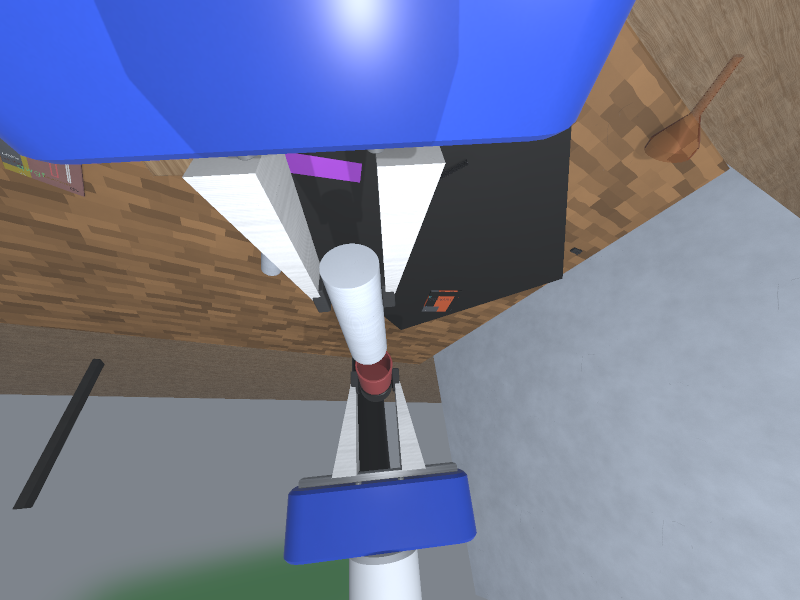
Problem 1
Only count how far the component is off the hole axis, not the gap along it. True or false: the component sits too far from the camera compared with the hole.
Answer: True
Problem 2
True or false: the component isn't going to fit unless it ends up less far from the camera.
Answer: True
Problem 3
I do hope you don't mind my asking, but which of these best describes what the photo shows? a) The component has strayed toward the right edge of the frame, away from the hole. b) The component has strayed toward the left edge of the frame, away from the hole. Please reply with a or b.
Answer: b
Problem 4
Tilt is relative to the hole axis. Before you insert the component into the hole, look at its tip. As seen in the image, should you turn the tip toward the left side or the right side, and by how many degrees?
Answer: The left side, 2 degrees
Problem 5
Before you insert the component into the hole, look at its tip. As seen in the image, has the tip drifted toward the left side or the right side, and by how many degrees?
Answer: The right side, 2 degrees
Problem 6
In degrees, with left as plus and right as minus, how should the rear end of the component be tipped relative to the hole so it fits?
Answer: -2°
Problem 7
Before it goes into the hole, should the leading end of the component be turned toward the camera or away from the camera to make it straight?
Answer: away
